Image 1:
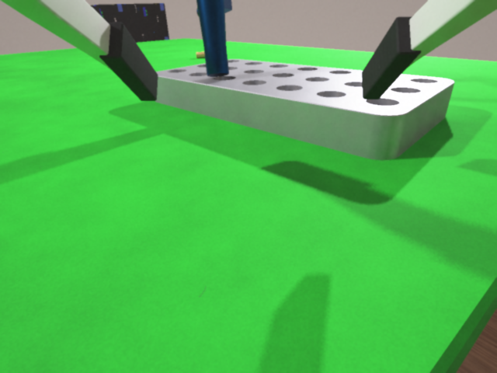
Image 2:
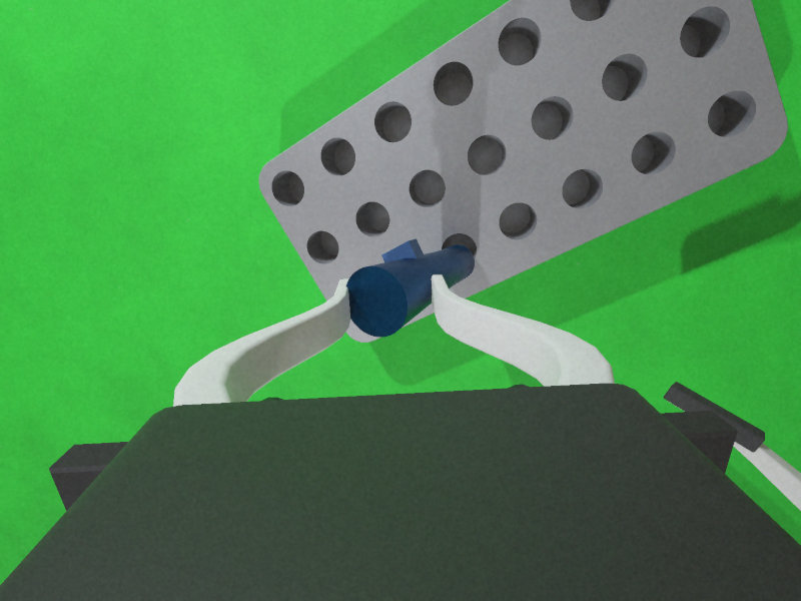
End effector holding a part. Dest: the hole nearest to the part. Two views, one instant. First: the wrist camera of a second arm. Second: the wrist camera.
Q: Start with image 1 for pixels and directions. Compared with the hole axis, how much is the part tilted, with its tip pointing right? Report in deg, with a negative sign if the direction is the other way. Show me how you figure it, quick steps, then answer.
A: Tip at [218, 75]
30 mm back along its center line: [213, 31]
If it were straight, that would be at [214, 29]
The difference has a component of 1.3 px left
At about 1.43 px/mm, that's 1.3 / 1.43 = 0.9 mm
Its back end leans asin(0.9 / 30) = 2° that way, so its tip points right
=> 2
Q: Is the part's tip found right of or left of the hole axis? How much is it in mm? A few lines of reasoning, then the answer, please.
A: Tip at [218, 75], hole at [224, 78]
Gap along the axis ≈ 2.6 mm
Pushed straight in, it lands at [218, 78]
Its miss has a component of 6.3 px left
Scale that way ≈ 1.35 px/mm
Offset = 6.3 / 1.35 = 4.7 mm
=> 4.7 mm left
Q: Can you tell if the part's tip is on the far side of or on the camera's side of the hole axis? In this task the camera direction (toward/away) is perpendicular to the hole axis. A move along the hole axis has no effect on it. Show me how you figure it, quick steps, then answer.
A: Tip at [218, 75], hole at [224, 78]
Gap along the axis ≈ 2.6 mm
Pushed straight in, it lands at [218, 78]
Its miss has a component of 0.3 px towards the camera
Scale that way ≈ 0.25 px/mm
Offset = 0.3 / 0.25 = 1.2 mm
=> camera's side
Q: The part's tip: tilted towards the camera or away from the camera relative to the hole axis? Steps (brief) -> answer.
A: If it were straight, the part would be seen about 80° from end-on
It's seen about 99° from end-on
Its back end leans 99 - 80 = 19° away from the camera, so its tip points towards the camera
=> towards
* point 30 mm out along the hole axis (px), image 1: [221, 33]
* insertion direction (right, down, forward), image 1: [0.03, 0.87, 0.49]
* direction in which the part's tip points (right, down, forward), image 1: [0.09, 0.98, 0.19]
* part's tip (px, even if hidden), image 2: [458, 262]
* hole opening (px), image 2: [458, 251]
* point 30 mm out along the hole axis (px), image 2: [457, 265]
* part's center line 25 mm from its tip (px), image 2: [438, 271]
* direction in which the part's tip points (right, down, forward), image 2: [0.46, -0.24, 0.86]
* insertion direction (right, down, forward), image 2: [0.16, -0.31, 0.94]
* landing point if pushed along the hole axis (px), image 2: [458, 260]
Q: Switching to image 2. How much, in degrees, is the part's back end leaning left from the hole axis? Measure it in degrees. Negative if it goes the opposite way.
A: 18
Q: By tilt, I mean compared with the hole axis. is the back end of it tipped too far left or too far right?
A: left
